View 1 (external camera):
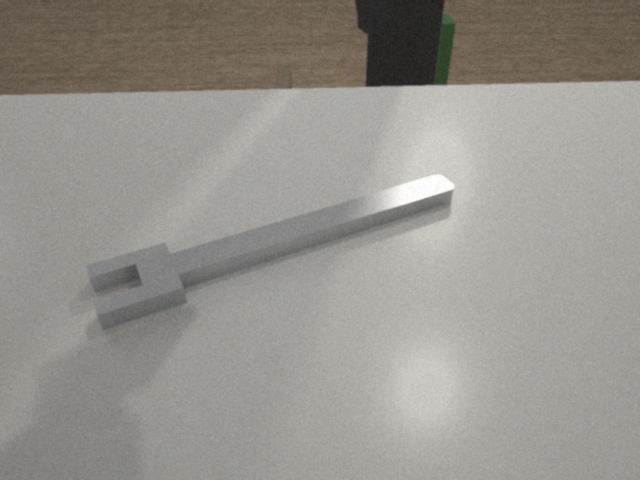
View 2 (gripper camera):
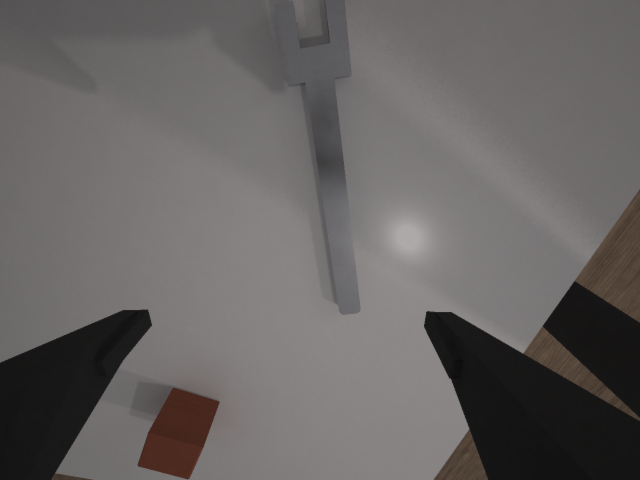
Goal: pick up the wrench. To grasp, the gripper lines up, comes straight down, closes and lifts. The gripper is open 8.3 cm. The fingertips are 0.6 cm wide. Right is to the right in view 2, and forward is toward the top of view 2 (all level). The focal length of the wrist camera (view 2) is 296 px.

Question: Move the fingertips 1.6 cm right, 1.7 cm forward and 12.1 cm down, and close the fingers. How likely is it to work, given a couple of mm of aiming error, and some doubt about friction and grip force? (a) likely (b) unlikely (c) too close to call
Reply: c

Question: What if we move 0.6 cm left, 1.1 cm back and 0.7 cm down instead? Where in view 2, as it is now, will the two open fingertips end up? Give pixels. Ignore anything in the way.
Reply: [151, 330] and [396, 332]

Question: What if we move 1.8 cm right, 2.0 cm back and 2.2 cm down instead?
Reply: [235, 325] and [444, 326]
